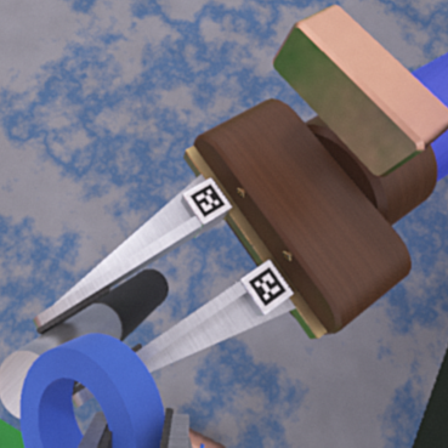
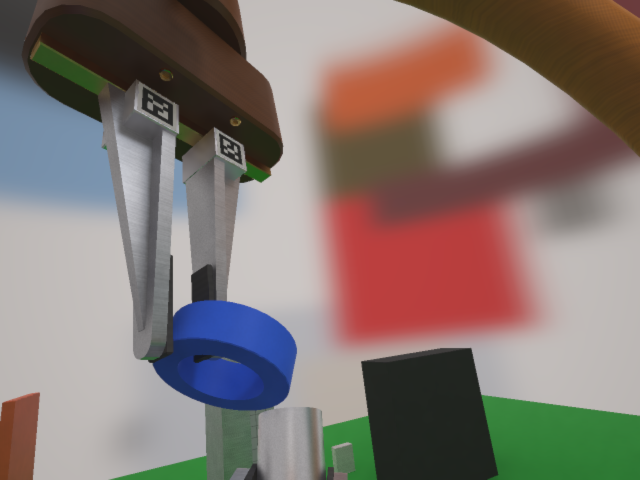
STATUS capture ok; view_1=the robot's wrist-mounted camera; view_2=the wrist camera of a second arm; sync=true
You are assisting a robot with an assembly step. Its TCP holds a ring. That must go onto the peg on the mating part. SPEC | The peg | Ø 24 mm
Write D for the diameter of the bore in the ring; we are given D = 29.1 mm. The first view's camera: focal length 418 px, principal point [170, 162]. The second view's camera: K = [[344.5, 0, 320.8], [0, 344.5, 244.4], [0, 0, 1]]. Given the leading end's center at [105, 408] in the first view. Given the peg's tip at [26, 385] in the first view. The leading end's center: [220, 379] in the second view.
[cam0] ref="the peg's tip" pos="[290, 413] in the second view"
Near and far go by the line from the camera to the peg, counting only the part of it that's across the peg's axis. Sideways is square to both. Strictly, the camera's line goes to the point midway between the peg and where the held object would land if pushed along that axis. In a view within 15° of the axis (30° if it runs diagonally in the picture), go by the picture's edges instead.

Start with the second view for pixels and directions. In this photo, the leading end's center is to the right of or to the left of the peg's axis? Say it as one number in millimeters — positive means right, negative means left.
-24.8
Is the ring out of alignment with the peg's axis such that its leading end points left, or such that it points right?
left
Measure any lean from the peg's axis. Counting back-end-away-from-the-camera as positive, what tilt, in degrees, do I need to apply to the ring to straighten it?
-11 degrees
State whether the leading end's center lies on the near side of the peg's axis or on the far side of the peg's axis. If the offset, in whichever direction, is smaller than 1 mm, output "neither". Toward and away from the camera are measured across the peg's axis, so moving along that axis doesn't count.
near side
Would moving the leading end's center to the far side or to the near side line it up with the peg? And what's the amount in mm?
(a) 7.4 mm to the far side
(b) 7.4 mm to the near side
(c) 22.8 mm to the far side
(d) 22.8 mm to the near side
c
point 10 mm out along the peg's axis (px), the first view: [7, 399]
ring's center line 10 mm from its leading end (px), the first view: [82, 424]
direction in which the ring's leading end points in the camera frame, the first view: [0.54, 0.05, 0.84]
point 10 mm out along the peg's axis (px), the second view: [290, 386]
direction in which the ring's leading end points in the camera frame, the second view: [-0.12, 0.65, -0.75]
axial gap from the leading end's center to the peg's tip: 7.3 mm
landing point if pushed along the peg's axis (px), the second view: [218, 403]
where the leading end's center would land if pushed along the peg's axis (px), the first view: [114, 397]
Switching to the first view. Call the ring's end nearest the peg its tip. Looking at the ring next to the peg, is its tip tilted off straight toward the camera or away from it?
Its tip is tilted off toward the camera.
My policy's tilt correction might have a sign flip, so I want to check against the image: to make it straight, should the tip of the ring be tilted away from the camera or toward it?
The tip should be tilted away from the camera.
